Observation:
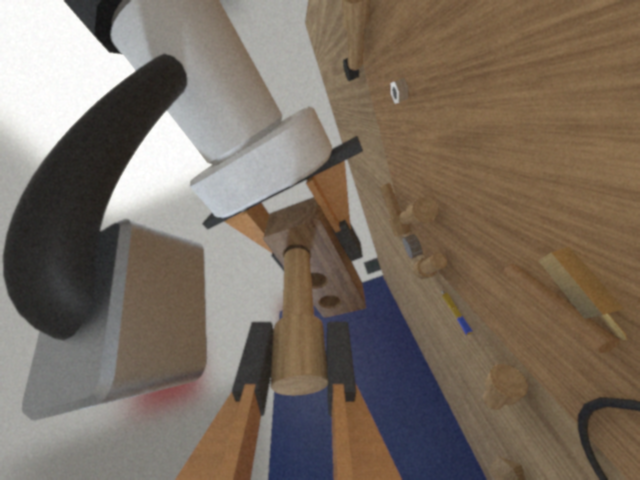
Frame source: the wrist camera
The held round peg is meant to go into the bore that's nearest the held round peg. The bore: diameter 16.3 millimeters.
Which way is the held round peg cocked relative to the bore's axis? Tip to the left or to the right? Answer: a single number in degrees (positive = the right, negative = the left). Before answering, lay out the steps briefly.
Tip at (296, 255)
50 mm back along its center line: (298, 328)
If it were straight, that would be at (289, 329)
The difference has a component of 8.9 px to the right
At about 2.06 px/mm, that's 8.9 / 2.06 = 4.3 mm
Its tail end leans asin(4.3 / 50) = 5° that way, so its tip points to the left
So: -5
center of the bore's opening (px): (297, 254)
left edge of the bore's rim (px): (284, 253)
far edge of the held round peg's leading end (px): (296, 262)
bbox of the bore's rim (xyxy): [284, 245, 309, 263]
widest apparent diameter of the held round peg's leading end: 20 px
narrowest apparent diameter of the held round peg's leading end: 14 px
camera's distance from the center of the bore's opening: 15.7 cm
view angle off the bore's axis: 46°
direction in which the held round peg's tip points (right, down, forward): [-0.09, -0.67, 0.74]
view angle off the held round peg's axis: 46°
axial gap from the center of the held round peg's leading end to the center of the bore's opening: 0.7 mm
